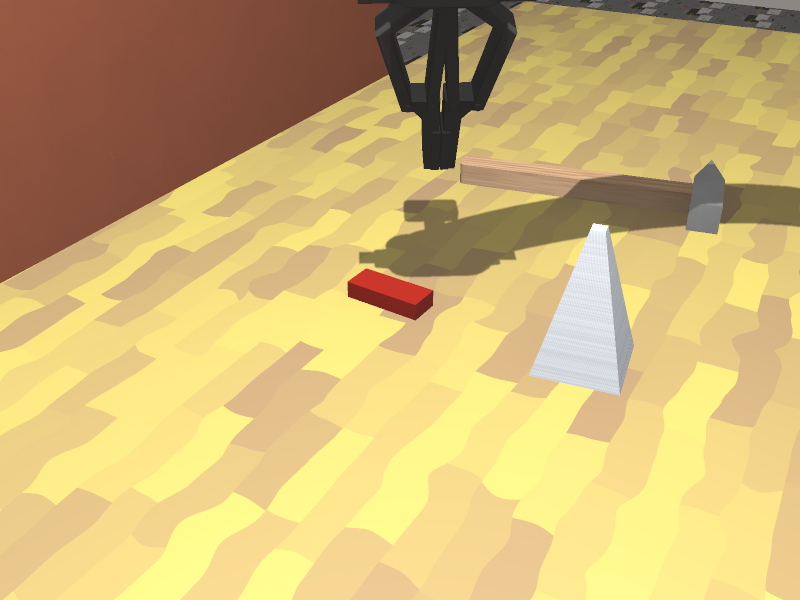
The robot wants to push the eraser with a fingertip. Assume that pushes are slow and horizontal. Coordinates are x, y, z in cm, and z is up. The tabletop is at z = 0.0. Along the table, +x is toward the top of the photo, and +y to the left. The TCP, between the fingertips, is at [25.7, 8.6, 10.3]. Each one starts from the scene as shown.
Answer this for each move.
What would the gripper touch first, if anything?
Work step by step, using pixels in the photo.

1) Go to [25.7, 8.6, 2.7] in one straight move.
Path of the gripper's tip: [438, 159] to [436, 259]
Height above the table: 10.3 cm to 2.7 cm
Nothing is in the way.
Answer: Nothing

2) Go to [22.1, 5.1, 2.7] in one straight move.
Path of the gripper's tip: [438, 159] to [490, 284]
Height above the table: 10.3 cm to 2.7 cm
Nothing is in the way.
Answer: Nothing
